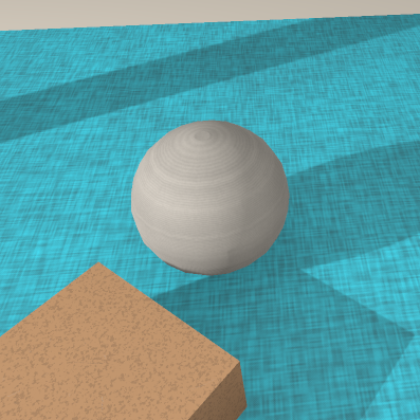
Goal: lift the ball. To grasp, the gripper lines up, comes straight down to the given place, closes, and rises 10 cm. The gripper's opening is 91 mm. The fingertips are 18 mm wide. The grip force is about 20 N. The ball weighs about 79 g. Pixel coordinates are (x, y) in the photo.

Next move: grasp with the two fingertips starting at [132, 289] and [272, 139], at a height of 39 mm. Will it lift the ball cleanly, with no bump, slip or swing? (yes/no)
yes
